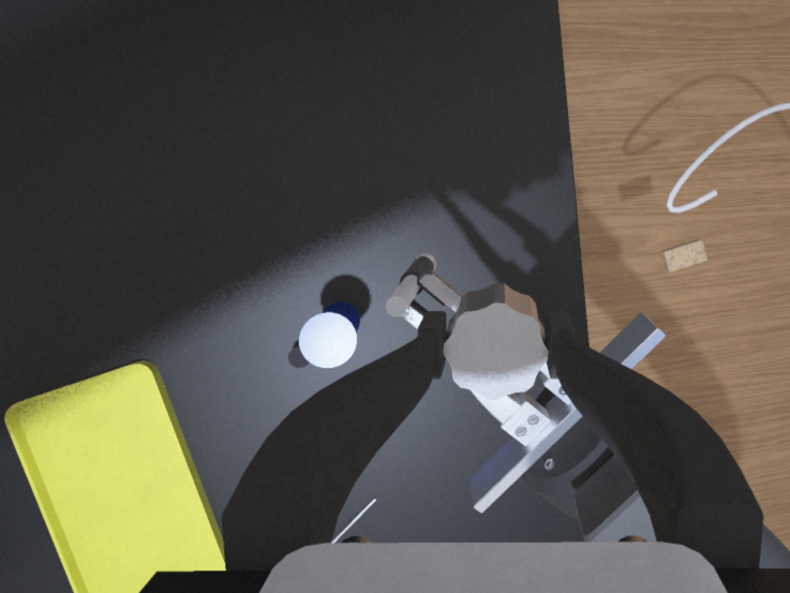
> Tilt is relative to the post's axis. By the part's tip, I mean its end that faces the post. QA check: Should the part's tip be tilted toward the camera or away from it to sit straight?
The tip should be tilted 5° away from the camera.
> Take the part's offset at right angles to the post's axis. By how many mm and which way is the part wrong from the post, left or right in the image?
36 mm right
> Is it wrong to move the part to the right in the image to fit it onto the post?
Yes
